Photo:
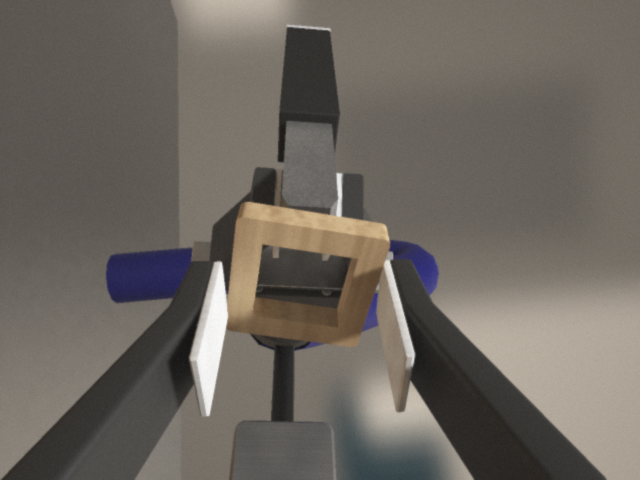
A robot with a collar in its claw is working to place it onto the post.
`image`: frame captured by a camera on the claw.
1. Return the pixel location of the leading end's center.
(303, 270)
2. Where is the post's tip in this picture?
(308, 223)
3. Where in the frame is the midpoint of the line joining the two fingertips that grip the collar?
(302, 287)
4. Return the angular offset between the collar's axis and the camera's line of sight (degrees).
38
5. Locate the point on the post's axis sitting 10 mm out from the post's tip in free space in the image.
(308, 246)
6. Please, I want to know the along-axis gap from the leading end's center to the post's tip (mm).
6
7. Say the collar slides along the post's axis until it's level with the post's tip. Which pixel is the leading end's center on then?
(303, 257)
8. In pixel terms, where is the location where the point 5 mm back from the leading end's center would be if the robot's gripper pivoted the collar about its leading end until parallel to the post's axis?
(303, 282)
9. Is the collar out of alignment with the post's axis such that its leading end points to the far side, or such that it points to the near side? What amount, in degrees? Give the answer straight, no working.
7 degrees to the far side
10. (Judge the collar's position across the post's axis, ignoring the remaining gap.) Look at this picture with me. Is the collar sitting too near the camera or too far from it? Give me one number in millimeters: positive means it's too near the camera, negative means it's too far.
-14 mm
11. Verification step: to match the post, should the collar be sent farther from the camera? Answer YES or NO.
NO
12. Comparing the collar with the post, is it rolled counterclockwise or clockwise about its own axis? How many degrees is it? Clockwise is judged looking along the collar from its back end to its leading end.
6 degrees clockwise
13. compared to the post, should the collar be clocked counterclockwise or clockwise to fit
counterclockwise
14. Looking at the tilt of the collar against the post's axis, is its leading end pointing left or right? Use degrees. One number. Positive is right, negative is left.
1
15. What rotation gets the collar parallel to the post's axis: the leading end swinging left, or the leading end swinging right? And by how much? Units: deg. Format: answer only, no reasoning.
1 degree left
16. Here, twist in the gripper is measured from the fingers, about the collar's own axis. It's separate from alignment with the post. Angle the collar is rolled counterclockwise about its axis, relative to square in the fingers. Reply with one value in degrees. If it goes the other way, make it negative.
-10
